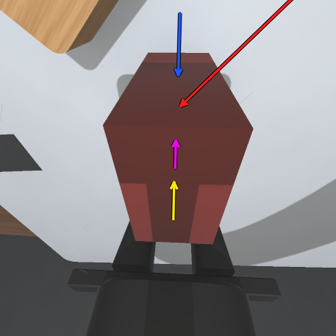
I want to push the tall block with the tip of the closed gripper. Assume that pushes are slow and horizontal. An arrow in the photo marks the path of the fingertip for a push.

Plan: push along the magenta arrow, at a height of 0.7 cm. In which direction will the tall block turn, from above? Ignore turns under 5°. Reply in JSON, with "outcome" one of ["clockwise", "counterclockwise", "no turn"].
{"outcome": "no turn"}
